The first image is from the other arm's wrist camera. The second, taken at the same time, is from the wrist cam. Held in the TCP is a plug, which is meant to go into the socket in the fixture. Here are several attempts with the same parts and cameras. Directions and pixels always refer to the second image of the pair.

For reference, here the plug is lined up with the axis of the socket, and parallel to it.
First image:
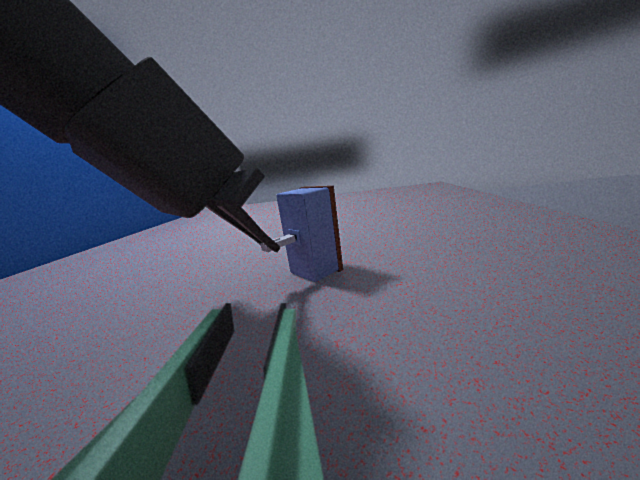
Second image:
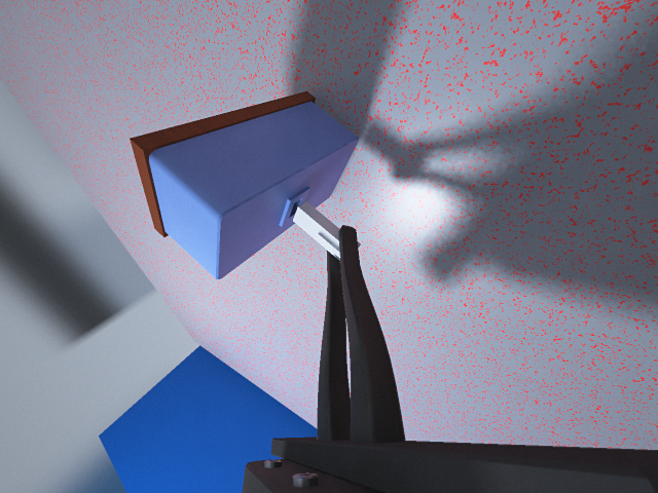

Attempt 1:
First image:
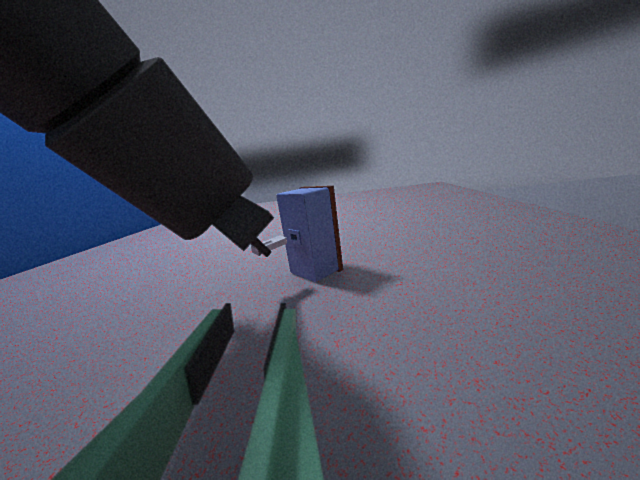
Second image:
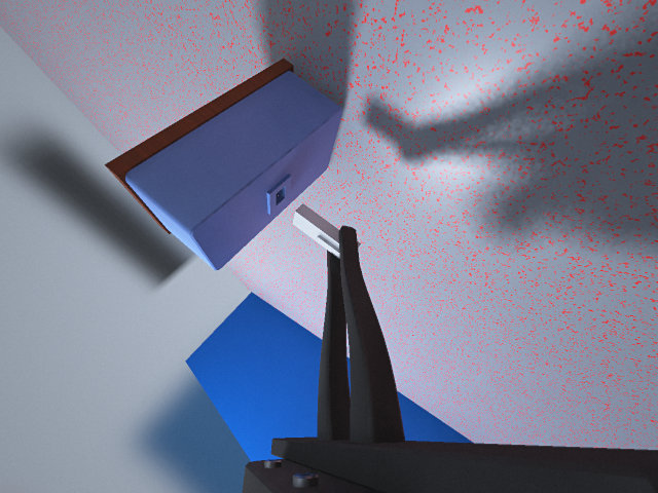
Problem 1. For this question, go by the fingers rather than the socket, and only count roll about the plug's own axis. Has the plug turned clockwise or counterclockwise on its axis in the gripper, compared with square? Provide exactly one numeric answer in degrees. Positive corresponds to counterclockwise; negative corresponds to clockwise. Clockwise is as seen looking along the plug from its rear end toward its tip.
8
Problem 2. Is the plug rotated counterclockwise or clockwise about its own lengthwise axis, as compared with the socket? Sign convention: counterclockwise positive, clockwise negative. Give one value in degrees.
-8
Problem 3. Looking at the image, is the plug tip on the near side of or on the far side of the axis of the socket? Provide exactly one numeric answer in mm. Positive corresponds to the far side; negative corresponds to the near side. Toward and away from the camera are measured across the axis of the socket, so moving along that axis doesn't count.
0
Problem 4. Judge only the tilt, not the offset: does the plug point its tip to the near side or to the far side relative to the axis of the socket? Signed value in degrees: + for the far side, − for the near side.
0
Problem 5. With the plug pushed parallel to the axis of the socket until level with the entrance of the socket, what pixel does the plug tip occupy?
(278, 198)
